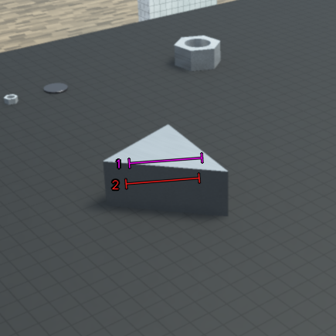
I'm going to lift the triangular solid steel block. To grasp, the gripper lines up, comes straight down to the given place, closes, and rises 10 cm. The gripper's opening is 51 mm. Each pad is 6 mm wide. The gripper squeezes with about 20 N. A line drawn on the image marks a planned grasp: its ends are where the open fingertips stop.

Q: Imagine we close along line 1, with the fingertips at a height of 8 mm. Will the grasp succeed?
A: No.
